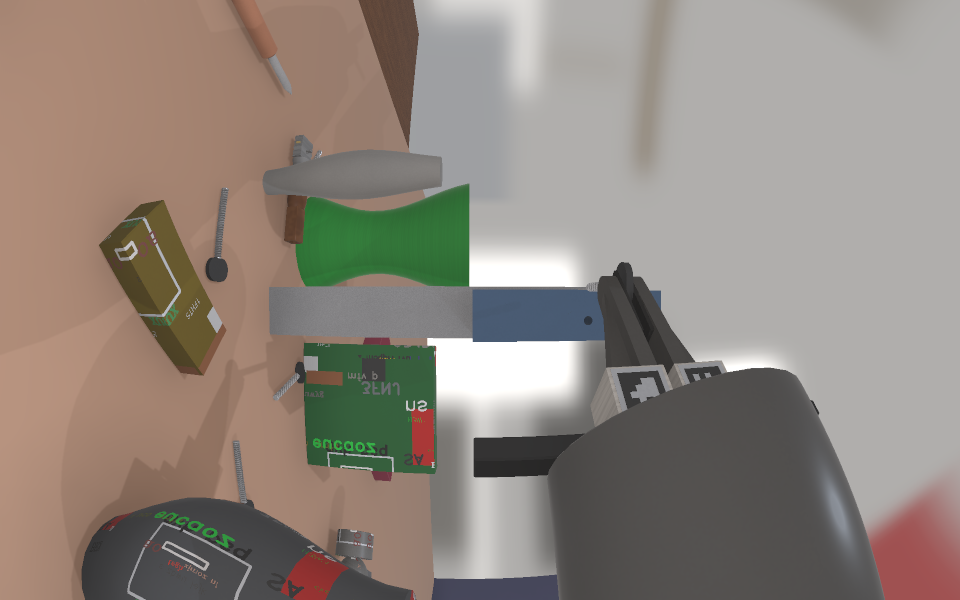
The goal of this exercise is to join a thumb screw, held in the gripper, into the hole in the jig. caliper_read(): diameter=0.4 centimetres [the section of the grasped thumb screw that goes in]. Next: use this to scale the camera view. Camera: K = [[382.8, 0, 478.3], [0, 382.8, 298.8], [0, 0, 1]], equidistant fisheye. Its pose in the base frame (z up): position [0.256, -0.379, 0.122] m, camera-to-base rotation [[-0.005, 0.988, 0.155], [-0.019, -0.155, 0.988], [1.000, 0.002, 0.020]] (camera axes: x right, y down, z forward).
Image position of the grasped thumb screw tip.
(590, 287)
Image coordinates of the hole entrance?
(588, 320)
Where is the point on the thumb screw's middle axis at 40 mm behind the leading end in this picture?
(624, 284)
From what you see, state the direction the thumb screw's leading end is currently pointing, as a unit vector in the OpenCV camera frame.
[-0.02, -0.01, 1.00]
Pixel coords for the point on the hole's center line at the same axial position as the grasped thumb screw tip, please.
(593, 321)
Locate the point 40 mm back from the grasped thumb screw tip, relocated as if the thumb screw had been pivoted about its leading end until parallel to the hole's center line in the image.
(624, 284)
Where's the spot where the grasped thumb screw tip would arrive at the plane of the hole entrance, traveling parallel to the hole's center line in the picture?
(585, 287)
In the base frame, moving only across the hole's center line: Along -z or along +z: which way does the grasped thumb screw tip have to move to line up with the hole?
+z
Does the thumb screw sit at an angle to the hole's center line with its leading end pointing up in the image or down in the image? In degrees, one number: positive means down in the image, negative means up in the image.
0.0
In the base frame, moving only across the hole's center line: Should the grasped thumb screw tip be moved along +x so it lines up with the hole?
yes
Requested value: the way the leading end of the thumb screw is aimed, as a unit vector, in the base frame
[0.15, 0.99, 0.00]
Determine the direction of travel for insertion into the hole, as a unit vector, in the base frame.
[0.15, 0.99, 0.00]
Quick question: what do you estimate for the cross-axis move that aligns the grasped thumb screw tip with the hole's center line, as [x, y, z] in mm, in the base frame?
[15.3, -2.3, 1.7]
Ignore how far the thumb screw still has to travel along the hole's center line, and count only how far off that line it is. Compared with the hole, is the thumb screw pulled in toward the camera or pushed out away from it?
Pulled in
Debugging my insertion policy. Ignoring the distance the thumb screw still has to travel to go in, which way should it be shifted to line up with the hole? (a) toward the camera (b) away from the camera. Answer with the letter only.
b
